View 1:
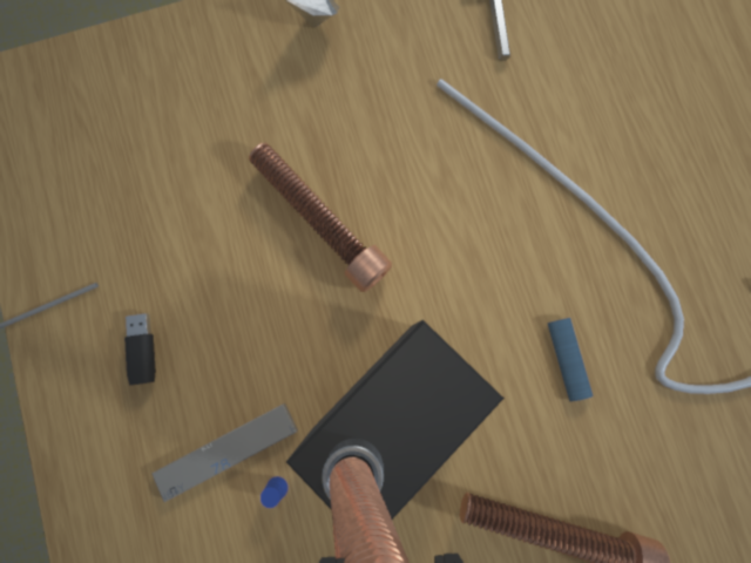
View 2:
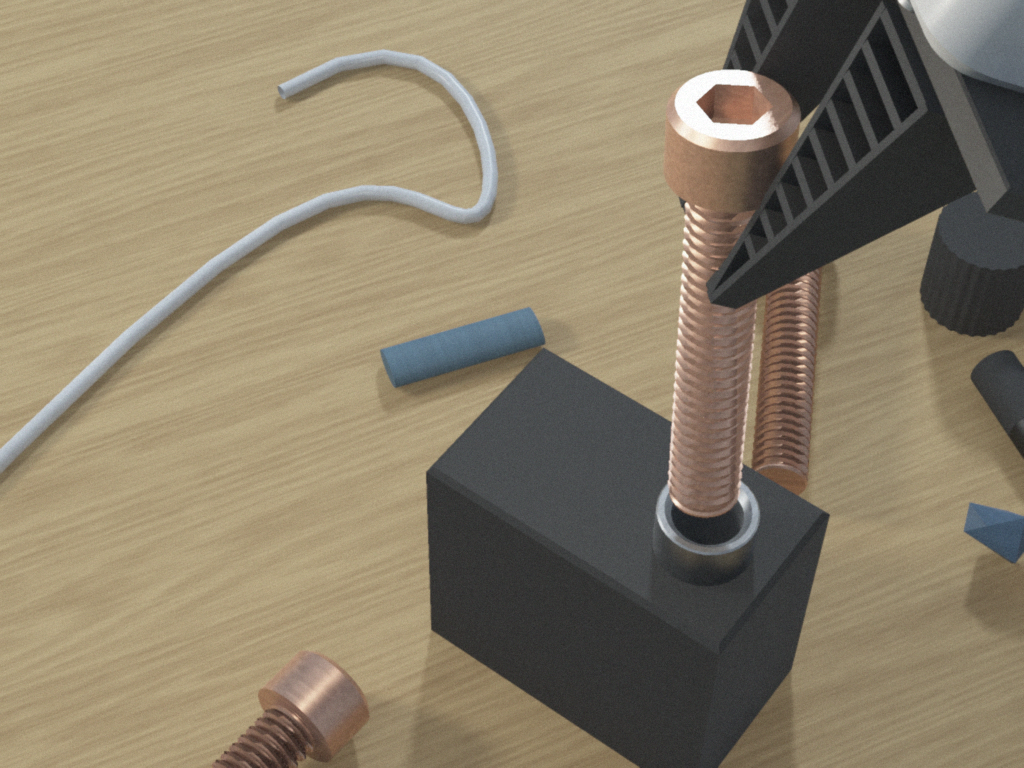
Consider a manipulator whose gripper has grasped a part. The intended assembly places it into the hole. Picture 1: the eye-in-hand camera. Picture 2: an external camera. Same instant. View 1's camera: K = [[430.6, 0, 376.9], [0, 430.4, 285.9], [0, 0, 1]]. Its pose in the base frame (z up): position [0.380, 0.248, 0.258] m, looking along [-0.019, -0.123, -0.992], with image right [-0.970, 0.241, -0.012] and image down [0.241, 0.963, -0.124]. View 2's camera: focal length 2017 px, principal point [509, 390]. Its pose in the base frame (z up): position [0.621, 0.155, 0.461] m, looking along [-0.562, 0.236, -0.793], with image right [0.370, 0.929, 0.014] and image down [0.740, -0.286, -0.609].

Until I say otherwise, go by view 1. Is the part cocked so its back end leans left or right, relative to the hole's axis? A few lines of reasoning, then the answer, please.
Tip at [350, 479]
50 mm back along its center line: [365, 541]
If it were straight, that would be at [336, 543]
The difference has a component of 28.5 px right
At about 4.04 px/mm, that's 28.5 / 4.04 = 7.1 mm
Its back end leans asin(7.1 / 50) = 8° that way, so its tip points left
=> right
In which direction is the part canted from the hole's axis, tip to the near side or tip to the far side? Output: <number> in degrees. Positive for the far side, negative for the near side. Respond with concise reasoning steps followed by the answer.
Tip at [350, 479]
50 mm back along its center line: [365, 541]
If it were straight, that would be at [336, 543]
The difference has a component of 8.5 px to the near side
At about 4.29 px/mm, that's 8.5 / 4.29 = 2.0 mm
Its back end leans asin(2.0 / 50) = 2° that way, so its tip points to the far side
=> 2
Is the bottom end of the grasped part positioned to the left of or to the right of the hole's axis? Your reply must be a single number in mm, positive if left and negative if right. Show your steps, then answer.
Tip at [350, 479], hole at [352, 478]
Gap along the axis ≈ 7.3 mm
Pushed straight in, it lands at [352, 473]
Its miss has a component of 1.3 px left
Scale that way ≈ 2.64 px/mm
Offset = 1.3 / 2.64 = 0.5 mm
=> 0.5
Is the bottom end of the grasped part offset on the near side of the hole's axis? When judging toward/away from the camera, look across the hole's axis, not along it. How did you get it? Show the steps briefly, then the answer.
View 1: tip at [350, 479], hole at [352, 478]
View 2: tip at [703, 493], hole at [708, 510]
Let g be the gap along the axis, d the offset away from view 1's camera, and s the offset to the right in view 1
s ≈ -0.5 mm
In view 1 it looks 0.5 mm out along the axis: 0.3 g + 0.95 d = 0.5
In view 2 it looks 3.6 mm out along the axis: 0.57 g + 0.09 d + 0.82 s = 3.6
Solving: g = 7.3 mm, d = -1.8 mm
=> yes
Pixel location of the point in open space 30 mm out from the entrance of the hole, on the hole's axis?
[345, 508]
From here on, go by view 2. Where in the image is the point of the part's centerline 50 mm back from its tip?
[716, 325]
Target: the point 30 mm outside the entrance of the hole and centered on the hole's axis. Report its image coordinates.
[721, 430]
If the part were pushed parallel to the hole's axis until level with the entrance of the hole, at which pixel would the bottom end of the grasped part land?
[700, 511]
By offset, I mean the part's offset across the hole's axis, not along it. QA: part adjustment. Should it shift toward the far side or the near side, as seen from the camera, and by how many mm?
Far side, 0.7 mm
